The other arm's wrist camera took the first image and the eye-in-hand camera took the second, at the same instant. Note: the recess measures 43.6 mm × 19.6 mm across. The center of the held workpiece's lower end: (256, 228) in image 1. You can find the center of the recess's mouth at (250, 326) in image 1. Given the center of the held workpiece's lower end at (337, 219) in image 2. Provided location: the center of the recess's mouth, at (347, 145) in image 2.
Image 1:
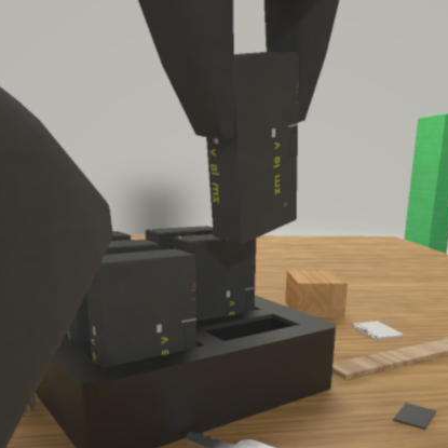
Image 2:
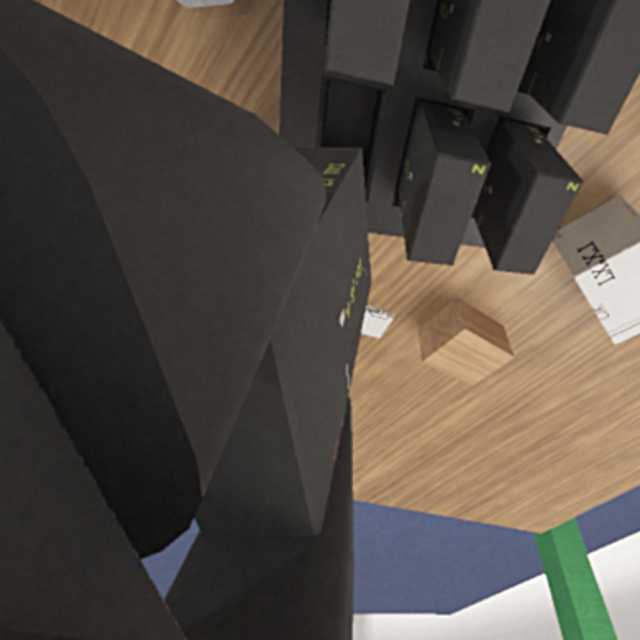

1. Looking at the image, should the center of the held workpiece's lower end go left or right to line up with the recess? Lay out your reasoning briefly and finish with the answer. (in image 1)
Leading end at (256, 228), recess at (250, 326)
Gap along the axis ≈ 48.2 mm
Pushed straight in, it lands at (253, 326)
Its miss has a component of 3.3 px right
Scale that way ≈ 2.01 px/mm
Offset = 3.3 / 2.01 = 1.6 mm
=> left

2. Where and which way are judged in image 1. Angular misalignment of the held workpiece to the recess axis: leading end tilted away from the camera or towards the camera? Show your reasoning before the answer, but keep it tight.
If it were straight, the held workpiece would be seen about 83° from end-on
It's seen about 70° from end-on
Its back end leans 83 - 70 = 13° towards the camera, so its leading end points away from the camera
=> away

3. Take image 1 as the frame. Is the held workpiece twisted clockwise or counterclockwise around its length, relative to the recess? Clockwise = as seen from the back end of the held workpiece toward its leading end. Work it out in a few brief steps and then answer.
Across its leading end, its midline runs from (244, 225) to (269, 232)
Matched to the recess, that would run from (246, 224) to (266, 233)
So it's rolled about 13° counterclockwise
=> counterclockwise

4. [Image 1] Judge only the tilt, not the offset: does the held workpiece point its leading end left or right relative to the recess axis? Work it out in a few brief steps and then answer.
Leading end at (256, 228)
50 mm back along its center line: (253, 115)
If it were straight, that would be at (259, 114)
The difference has a component of 6.0 px left
At about 2.32 px/mm, that's 6.0 / 2.32 = 2.6 mm
Its back end leans asin(2.6 / 50) = 3° that way, so its leading end points right
=> right

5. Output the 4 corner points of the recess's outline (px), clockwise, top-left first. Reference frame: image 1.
(202, 328), (272, 314), (296, 324), (224, 339)

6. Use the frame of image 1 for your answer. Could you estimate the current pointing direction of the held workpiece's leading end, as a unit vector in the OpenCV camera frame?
[0.02, 0.87, 0.50]

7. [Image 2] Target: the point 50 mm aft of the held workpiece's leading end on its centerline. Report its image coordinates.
(284, 329)

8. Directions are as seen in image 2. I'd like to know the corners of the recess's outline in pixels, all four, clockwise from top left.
(326, 80), (383, 93), (364, 198), (315, 191)

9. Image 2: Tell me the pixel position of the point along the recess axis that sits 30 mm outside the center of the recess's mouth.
(343, 184)

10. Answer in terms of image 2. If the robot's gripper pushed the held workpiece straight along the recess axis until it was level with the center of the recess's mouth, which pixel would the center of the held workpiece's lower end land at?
(344, 148)

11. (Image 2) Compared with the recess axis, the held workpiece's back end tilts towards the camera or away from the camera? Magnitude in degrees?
towards, 10°

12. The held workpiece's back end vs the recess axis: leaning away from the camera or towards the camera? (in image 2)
towards
